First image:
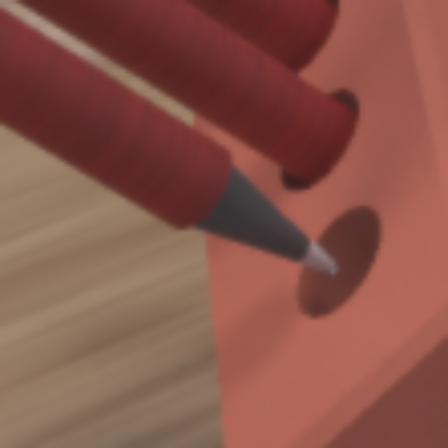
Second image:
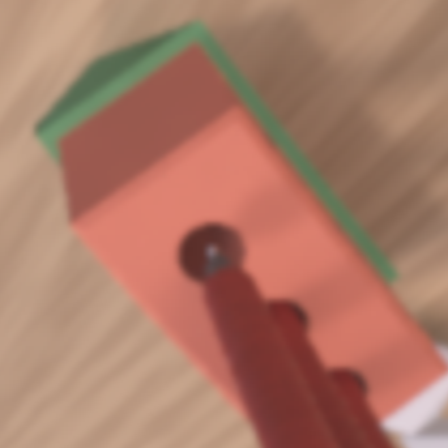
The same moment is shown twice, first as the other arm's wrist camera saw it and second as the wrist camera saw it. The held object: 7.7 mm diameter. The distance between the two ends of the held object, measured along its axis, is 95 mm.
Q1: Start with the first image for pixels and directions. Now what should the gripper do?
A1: It's lined up and straight, so push it straight in.
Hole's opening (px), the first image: (338, 261)
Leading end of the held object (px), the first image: (334, 270)
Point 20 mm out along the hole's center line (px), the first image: (158, 151)
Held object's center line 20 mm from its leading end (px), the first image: (154, 159)
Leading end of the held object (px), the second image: (212, 249)
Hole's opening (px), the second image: (211, 254)
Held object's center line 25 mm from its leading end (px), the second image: (243, 323)
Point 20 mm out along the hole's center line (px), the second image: (236, 312)
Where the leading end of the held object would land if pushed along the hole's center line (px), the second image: (211, 248)
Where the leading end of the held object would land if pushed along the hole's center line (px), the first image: (335, 270)
